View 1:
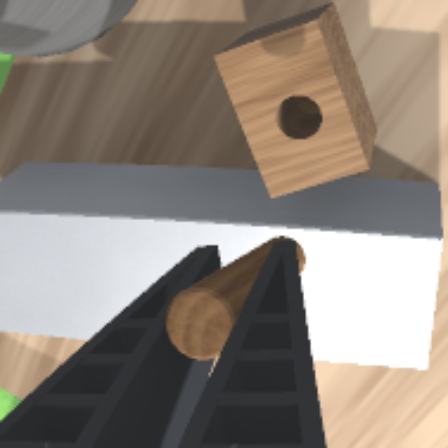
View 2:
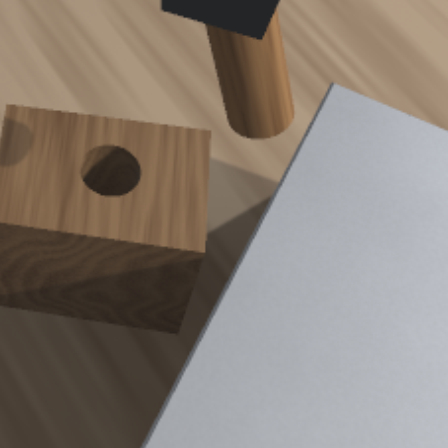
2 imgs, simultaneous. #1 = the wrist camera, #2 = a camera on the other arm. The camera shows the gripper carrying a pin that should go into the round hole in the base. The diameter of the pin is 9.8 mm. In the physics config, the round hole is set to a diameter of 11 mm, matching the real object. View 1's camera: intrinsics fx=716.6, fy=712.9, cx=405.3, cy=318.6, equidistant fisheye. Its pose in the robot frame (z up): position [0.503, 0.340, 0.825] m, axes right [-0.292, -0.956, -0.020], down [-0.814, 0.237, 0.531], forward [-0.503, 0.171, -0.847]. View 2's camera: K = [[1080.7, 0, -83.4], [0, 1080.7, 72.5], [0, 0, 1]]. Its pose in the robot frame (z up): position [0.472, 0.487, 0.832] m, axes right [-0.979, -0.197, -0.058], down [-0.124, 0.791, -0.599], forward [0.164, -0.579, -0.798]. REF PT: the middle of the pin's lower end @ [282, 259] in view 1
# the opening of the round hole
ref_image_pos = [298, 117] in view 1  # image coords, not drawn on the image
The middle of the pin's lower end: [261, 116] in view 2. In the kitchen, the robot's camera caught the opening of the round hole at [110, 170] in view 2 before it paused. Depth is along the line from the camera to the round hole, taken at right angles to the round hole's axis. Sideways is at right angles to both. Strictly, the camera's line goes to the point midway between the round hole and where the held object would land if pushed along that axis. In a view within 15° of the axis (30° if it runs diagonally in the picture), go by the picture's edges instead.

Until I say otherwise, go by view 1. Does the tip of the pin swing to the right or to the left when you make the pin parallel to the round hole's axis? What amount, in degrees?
8° left
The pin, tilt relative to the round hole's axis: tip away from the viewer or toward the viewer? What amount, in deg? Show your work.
Tip at [282, 259]
50 mm back along its center line: [216, 311]
If it were straight, that would be at [228, 411]
The difference has a component of 76.3 px toward the viewer
At about 5.32 px/mm, that's 76.3 / 5.32 = 14.3 mm
Its tail end leans asin(14.3 / 50) = 17° that way, so its tip points away from the viewer
Answer: 17° away
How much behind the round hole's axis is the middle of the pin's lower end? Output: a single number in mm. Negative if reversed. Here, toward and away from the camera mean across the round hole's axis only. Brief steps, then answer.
View 1: tip at [282, 259], round hole at [298, 117]
View 2: tip at [261, 116], round hole at [110, 170]
Let g be the gap along the axis, d the offset away from view 1's camera, and s the offset to the right in view 1
s ≈ 9.7 mm
In view 1 it looks 27.3 mm out along the axis: 0.32 g + 0.95 d - 0.09 s = 27.3
In view 2 it looks 12.0 mm out along the axis: 0.53 g - 0.56 d + 0.64 s = 12.0
Solving: g = 31.2 mm, d = 19.2 mm
Answer: 19.2
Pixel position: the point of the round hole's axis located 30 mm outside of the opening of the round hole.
[275, 159]
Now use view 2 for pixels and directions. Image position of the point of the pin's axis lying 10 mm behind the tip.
[252, 72]
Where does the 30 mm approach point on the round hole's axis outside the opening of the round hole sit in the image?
[126, 71]
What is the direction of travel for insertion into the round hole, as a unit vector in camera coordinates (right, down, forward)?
[0.06, 0.60, 0.80]
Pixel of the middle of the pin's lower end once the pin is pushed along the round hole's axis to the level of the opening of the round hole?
[226, 217]
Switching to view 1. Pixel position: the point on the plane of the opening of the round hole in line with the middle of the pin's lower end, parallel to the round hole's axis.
[304, 201]
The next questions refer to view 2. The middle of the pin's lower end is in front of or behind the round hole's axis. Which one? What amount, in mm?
3.3 mm in front
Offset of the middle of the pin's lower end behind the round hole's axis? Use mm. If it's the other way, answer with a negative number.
-3.3
